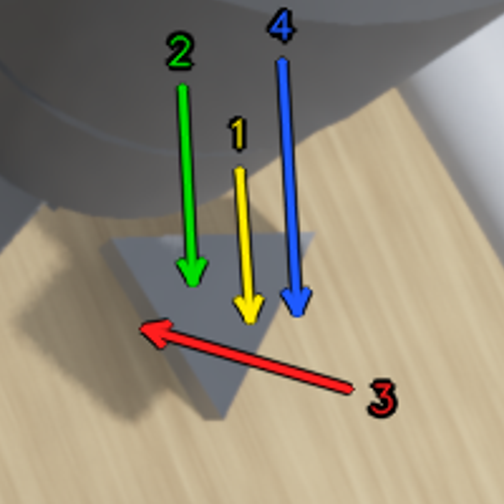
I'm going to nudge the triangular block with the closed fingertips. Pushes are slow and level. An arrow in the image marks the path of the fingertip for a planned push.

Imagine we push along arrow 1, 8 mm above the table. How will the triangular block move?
It slides, and turns clockwise by about 50° (seen from above).

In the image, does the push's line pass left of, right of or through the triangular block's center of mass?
Right of it

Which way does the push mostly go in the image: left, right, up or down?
down

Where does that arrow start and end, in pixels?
From (239, 170) to (250, 319)
